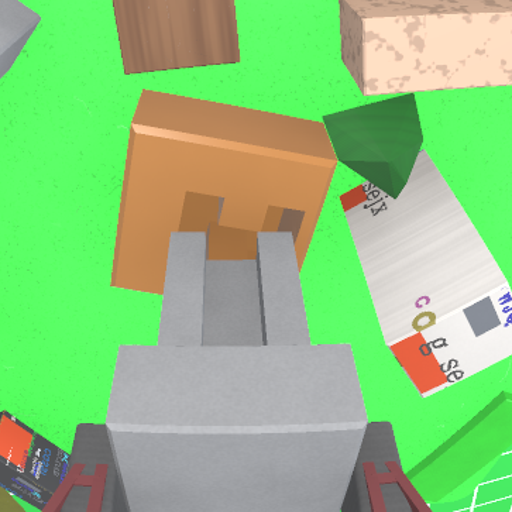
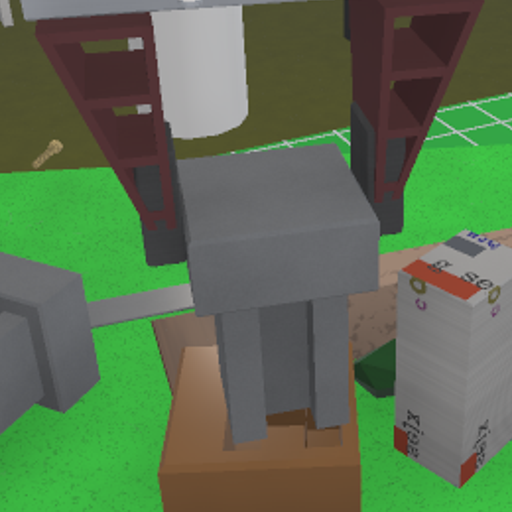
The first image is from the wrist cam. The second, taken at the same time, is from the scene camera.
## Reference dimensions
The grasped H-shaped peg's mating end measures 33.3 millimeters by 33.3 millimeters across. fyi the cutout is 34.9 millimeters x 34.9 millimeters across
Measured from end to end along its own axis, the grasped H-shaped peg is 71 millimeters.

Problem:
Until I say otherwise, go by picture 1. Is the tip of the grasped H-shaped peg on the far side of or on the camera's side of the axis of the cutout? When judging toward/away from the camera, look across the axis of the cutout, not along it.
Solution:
Far side
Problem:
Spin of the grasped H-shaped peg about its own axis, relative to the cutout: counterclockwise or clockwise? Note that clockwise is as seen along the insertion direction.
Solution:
Counterclockwise
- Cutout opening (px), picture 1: [233, 250]
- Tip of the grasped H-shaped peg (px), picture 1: [230, 279]
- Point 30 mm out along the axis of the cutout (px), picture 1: [235, 318]
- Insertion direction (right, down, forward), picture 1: [0.00, -0.49, 0.87]
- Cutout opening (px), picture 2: [284, 408]
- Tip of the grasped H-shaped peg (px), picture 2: [282, 395]
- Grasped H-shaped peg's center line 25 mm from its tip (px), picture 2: [278, 328]
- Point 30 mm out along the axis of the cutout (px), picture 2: [279, 330]
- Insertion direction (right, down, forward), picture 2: [-0.01, 0.87, 0.49]
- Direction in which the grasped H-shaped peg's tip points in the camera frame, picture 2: [-0.01, 0.87, 0.49]
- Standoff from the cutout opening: 8.7 mm
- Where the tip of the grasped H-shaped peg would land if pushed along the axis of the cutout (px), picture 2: [283, 417]
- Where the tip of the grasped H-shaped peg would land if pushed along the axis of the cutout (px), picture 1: [230, 261]
